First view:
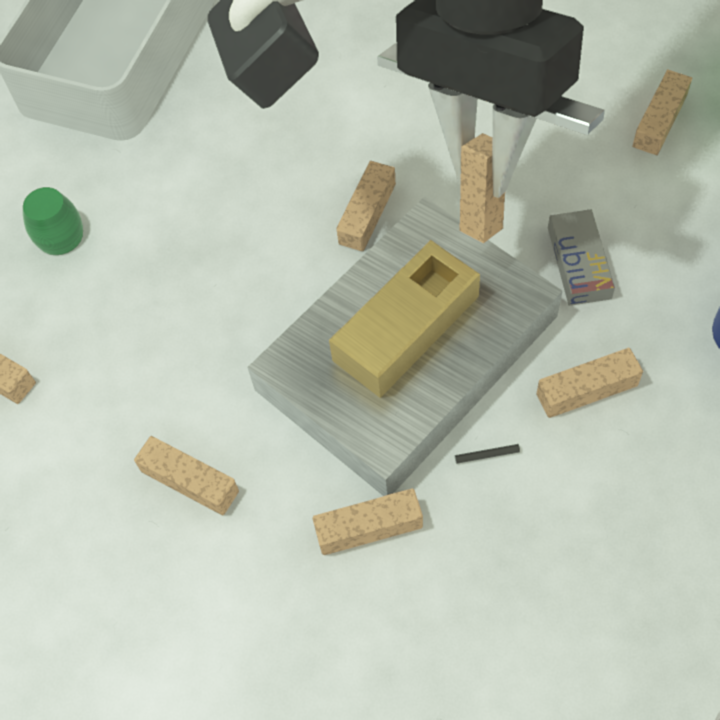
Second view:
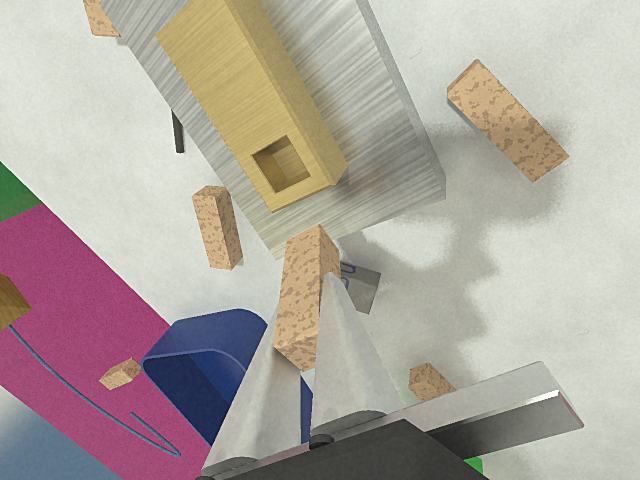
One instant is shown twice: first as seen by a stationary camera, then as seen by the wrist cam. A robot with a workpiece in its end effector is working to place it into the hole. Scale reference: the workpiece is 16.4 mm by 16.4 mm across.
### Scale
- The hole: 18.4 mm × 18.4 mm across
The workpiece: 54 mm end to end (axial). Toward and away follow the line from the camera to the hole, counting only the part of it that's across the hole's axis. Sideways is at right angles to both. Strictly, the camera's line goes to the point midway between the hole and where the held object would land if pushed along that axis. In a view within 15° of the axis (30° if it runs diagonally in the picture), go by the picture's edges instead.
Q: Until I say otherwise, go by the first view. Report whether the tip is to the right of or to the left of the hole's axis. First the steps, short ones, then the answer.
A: Tip at (481, 231), hole at (433, 275)
Gap along the axis ≈ 5.0 mm
Pushed straight in, it lands at (481, 236)
Its miss has a component of 45.8 px right
Scale that way ≈ 1.89 px/mm
Offset = 45.8 / 1.89 = 24.2 mm
=> Right
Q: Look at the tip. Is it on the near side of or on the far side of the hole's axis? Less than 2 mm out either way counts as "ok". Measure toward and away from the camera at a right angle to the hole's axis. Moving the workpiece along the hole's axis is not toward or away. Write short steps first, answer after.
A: The first view: tip at (481, 231), hole at (433, 275)
The second view: tip at (313, 243), hole at (280, 166)
Let g be the gap along the axis, d the offset away from the first view's camera, and s the offset to the right in the first view
s ≈ 24.2 mm
In the first view it looks 23.2 mm out along the axis: 0.54 g + 0.84 d - 0.03 s = 23.2
In the second view it looks 11.9 mm out along the axis: 0.52 g - 0.37 d + 0.77 s = 11.9
Solving: g = 5.0 mm, d = 25.3 mm
=> Far side
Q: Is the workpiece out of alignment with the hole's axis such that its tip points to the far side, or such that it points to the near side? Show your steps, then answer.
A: Tip at (481, 231)
50 mm back along its center line: (484, 151)
If it were straight, that would be at (485, 172)
The difference has a component of 24.1 px to the far side
At about 1.61 px/mm, that's 24.1 / 1.61 = 15.0 mm
Its tail end leans asin(15.0 / 50) = 17° that way, so its tip points to the near side
=> Near side
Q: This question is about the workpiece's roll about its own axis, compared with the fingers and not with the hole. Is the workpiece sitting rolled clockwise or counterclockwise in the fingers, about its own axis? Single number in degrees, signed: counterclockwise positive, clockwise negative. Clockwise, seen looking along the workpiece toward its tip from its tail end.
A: -8
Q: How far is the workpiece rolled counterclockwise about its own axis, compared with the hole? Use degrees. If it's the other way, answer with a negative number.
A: -1
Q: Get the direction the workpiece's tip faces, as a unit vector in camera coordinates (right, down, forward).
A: [0.05, 0.71, 0.70]
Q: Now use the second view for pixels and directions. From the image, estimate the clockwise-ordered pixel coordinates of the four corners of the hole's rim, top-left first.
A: (251, 155), (285, 135), (310, 176), (275, 193)
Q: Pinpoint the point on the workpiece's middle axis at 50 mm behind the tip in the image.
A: (310, 342)
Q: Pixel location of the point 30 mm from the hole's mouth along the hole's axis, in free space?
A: (246, 197)
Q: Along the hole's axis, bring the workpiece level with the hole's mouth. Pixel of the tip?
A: (316, 237)
